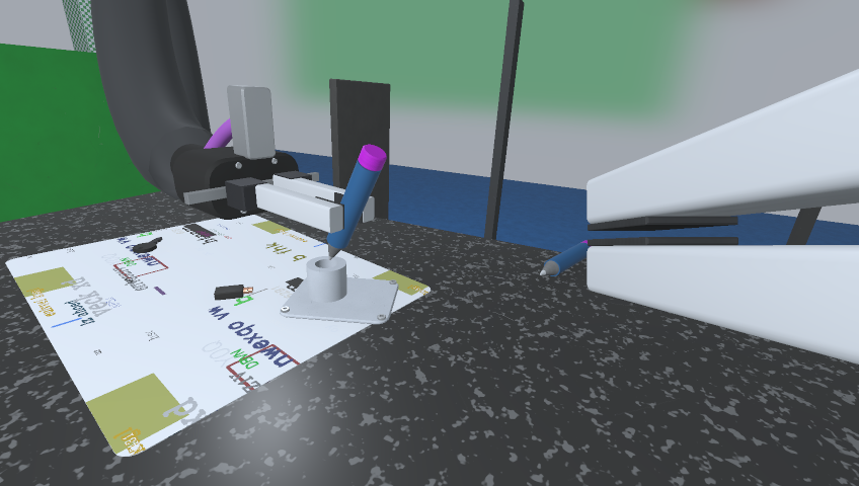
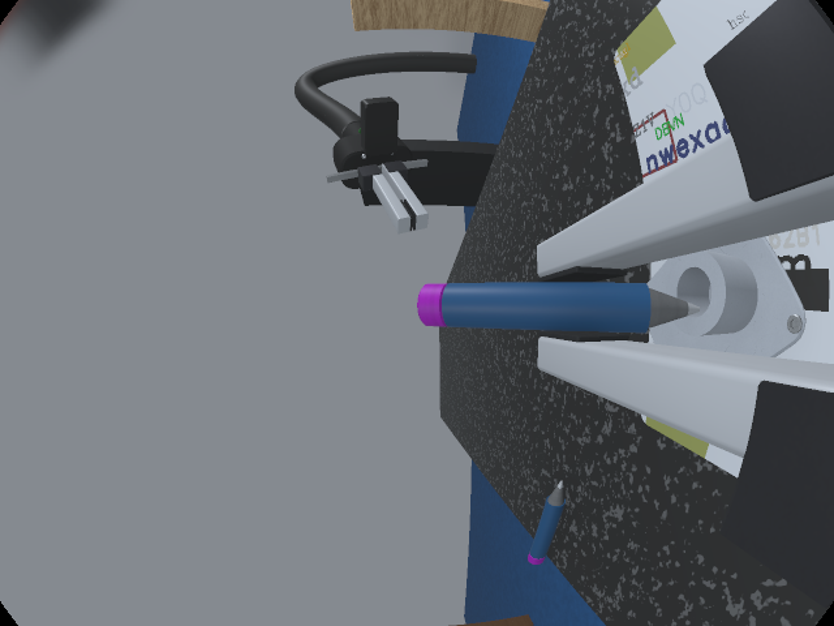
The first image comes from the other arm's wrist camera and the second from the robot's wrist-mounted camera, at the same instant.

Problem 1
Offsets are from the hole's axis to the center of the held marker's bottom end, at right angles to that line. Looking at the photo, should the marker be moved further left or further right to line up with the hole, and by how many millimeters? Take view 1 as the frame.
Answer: Further left, 3 mm
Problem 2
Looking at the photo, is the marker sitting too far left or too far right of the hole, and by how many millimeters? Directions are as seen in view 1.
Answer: Too far right, 3 mm
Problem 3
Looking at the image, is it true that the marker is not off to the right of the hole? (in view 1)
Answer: No
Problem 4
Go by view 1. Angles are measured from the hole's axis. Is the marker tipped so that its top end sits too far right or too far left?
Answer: right
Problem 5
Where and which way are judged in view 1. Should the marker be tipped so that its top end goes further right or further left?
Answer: left
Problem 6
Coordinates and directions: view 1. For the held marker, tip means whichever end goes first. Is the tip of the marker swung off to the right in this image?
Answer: No.
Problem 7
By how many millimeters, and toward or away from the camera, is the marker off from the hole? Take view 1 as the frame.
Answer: 6 mm away from the camera.
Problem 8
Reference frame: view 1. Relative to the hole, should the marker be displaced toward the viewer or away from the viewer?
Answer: Toward the viewer
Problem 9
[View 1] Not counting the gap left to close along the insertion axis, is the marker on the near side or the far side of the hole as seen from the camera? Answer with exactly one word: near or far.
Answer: far
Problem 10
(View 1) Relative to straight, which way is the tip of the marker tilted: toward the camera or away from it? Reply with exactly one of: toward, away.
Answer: away
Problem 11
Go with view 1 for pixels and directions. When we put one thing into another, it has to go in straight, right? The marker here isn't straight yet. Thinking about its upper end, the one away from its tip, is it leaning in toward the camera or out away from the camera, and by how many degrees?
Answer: In toward the camera, 23 degrees.
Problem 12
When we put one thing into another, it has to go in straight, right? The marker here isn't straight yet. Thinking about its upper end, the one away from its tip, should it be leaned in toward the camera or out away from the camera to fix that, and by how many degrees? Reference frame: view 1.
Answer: Out away from the camera, 23 degrees.
